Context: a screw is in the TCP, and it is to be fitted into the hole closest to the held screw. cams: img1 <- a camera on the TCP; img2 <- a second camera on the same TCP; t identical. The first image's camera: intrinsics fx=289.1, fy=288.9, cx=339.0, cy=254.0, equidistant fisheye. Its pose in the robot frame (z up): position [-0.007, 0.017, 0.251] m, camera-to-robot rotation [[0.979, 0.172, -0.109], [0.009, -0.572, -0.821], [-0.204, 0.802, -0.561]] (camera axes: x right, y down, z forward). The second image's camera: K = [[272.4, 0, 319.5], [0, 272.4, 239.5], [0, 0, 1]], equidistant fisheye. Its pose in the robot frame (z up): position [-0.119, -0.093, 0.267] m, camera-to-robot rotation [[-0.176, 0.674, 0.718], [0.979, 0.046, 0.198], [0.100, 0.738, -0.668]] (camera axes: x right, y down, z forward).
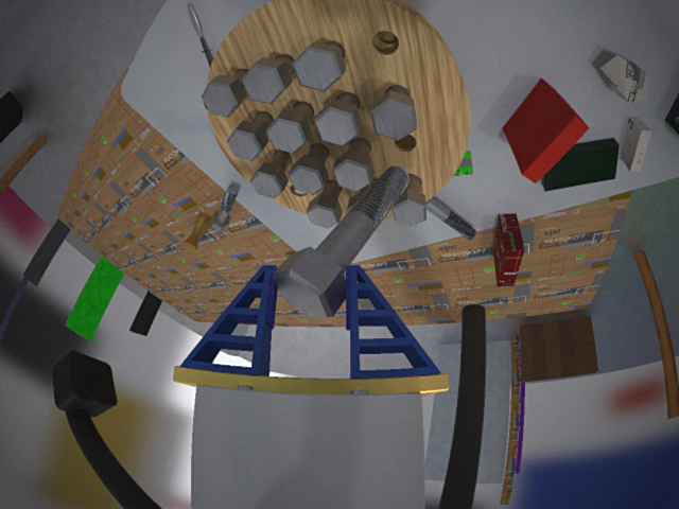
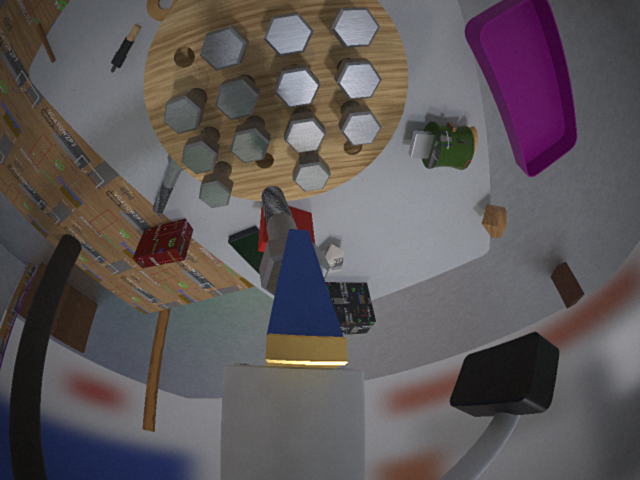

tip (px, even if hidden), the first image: [397, 177]
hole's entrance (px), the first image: [405, 142]
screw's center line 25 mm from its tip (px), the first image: [380, 198]
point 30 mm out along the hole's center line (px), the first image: [403, 165]
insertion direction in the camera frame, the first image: [0.20, -0.80, 0.56]
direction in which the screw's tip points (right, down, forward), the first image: [0.51, -0.64, 0.57]
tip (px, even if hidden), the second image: [272, 195]
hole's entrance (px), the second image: [264, 160]
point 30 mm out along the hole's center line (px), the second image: [262, 180]
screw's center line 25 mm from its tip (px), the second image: [276, 209]
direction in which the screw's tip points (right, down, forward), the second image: [-0.25, -0.48, 0.84]
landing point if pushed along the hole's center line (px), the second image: [274, 157]
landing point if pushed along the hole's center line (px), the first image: [401, 132]
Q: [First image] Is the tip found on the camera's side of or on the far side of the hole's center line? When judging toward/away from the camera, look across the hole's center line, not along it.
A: camera's side
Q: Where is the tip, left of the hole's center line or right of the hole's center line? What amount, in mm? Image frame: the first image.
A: 3.1 mm left
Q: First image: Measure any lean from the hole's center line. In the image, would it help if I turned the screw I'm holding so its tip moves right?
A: No
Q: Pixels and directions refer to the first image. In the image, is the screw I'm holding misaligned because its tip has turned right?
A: Yes
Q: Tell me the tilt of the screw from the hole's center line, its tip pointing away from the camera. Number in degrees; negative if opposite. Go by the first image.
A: 8
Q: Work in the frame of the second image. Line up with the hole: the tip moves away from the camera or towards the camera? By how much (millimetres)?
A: 4.0 mm away
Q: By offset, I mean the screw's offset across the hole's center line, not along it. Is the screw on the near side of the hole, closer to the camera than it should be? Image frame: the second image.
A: Yes
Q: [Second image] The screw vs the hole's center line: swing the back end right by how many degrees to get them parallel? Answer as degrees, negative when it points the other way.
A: -6
